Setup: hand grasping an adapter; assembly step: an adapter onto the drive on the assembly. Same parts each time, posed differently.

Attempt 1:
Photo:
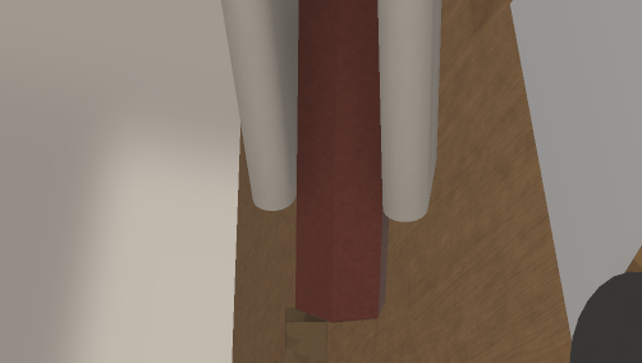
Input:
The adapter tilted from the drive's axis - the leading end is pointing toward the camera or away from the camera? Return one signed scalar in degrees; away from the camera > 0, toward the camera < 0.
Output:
0

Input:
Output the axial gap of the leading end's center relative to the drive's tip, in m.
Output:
0.001 m

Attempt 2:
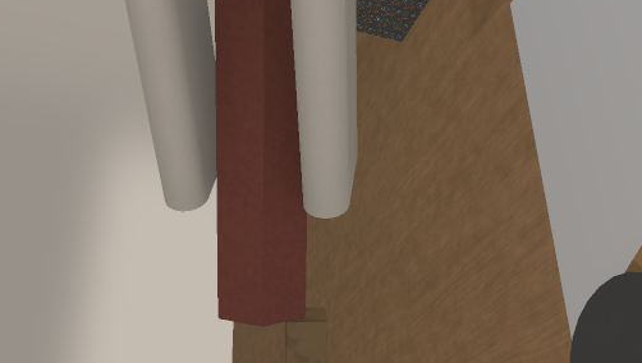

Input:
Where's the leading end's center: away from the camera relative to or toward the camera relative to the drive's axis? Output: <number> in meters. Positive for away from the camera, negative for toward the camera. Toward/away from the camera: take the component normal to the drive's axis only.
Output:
-0.005

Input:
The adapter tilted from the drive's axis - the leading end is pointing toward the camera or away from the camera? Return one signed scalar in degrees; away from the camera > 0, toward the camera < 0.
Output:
-3

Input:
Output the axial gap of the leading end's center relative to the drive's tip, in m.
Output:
0.002 m

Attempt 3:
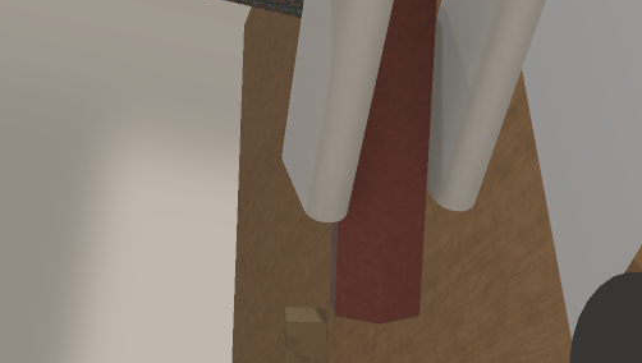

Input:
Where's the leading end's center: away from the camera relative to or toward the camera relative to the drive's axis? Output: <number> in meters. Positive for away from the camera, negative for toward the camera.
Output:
0.000

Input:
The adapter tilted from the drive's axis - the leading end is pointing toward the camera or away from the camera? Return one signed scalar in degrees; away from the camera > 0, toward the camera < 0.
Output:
-4

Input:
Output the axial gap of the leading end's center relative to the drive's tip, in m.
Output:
0.001 m

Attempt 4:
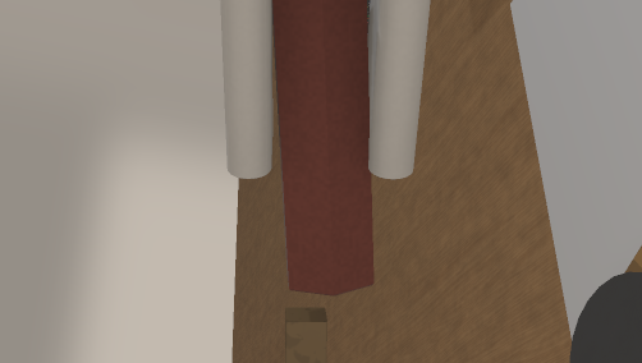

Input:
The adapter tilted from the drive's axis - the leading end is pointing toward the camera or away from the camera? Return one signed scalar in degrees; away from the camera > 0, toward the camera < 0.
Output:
1

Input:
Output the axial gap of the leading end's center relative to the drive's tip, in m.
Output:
0.006 m

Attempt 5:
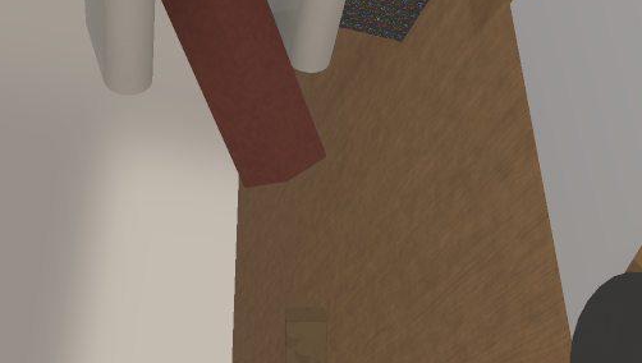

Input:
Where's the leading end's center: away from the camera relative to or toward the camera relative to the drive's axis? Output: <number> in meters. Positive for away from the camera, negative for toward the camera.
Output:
0.000

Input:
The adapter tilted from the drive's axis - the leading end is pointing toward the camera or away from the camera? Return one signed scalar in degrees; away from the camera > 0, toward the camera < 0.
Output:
11

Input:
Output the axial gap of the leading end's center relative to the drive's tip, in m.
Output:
0.024 m
